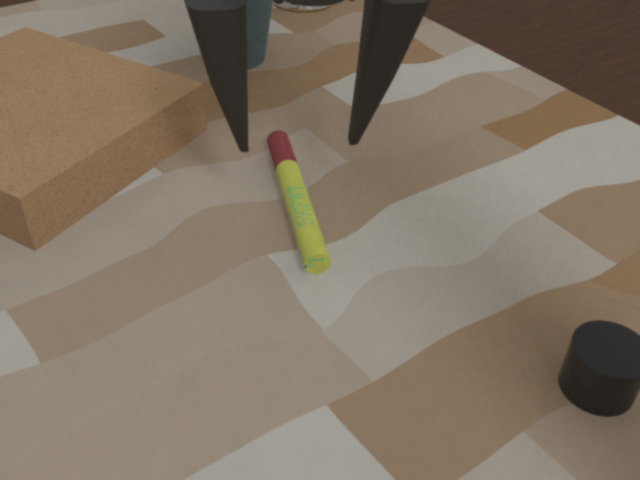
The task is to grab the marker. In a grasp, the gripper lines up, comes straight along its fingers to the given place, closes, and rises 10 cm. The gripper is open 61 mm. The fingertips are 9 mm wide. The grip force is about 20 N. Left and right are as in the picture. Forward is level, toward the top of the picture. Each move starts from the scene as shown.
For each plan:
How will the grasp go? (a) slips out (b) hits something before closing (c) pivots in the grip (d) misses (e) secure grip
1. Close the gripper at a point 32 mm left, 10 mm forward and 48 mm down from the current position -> b
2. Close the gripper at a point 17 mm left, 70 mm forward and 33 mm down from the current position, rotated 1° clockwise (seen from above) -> d
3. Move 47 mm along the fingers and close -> e
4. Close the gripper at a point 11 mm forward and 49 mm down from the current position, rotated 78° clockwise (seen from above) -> b
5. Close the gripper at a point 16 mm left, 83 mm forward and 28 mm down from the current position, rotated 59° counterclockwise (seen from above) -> d
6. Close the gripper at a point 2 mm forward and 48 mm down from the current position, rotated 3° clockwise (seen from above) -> e
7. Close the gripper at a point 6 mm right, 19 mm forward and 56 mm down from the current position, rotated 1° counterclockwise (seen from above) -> b
